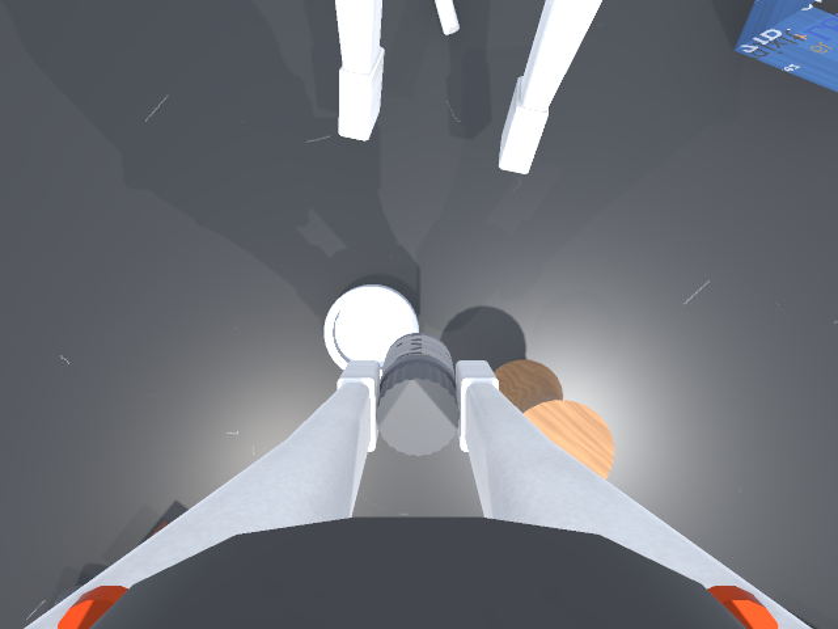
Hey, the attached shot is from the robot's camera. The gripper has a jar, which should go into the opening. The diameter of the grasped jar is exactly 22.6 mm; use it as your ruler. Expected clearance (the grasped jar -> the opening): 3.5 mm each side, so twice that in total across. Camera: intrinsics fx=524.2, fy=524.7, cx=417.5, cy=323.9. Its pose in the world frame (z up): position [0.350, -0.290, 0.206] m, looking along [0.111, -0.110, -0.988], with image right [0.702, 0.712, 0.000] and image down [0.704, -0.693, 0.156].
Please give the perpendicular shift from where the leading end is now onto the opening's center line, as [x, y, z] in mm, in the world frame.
[-16.7, -8.7, 0.0]
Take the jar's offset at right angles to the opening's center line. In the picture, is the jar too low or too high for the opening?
It's too low in the picture.
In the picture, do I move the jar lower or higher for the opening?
Move it higher in the picture.
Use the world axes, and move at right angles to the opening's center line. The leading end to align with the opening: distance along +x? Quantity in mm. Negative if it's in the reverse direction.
-16.7
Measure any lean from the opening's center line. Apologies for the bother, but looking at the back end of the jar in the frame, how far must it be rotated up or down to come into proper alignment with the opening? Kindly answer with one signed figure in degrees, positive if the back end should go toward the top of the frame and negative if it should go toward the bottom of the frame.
+5°
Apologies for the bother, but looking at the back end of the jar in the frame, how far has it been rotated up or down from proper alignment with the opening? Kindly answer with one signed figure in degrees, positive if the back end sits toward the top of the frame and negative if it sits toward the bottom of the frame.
-5°
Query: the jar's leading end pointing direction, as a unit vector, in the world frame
[-0.06, 0.06, -1.00]
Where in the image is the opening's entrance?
(371, 333)
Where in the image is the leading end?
(418, 363)
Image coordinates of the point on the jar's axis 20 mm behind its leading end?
(418, 384)
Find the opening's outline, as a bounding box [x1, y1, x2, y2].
[332, 295, 409, 370]
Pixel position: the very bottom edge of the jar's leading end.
(418, 389)
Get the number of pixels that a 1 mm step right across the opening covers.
2.6
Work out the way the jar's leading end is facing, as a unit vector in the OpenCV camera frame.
[0.00, -0.24, 0.97]
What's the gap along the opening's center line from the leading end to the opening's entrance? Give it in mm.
Can't tell exactly from nearly end-on: probably 17 to 39 mm. A side view would help.
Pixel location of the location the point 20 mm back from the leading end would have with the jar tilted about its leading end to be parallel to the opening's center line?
(418, 378)
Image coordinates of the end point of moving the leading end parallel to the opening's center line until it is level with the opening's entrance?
(418, 348)
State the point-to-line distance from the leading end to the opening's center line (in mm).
18.9
